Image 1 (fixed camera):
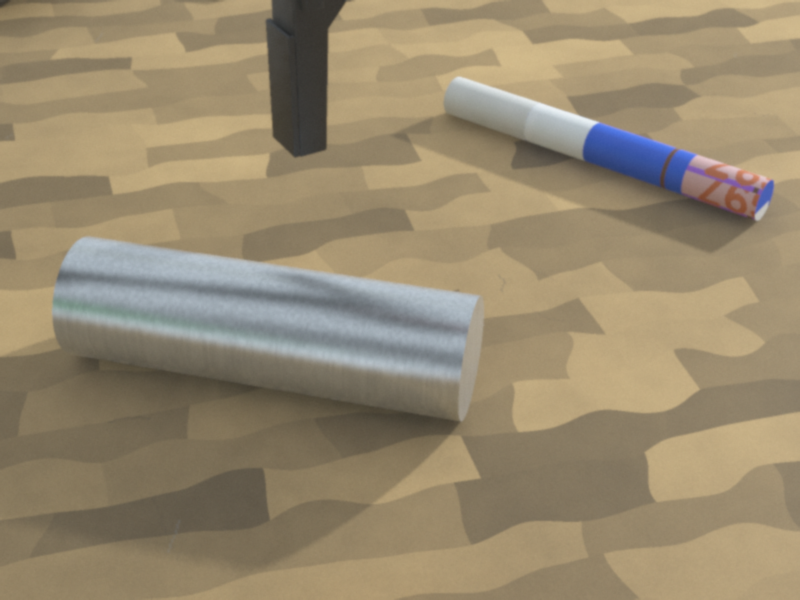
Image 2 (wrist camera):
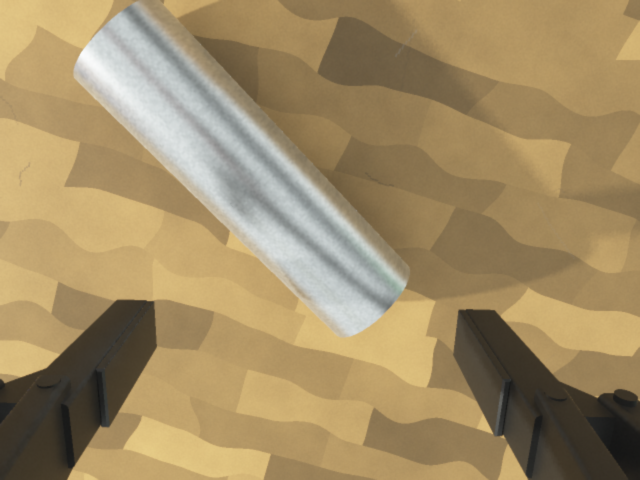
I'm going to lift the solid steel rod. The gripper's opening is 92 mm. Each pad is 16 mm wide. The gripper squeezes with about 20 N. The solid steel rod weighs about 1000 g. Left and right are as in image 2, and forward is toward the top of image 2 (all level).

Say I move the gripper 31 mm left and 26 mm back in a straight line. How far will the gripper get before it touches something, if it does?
All the way
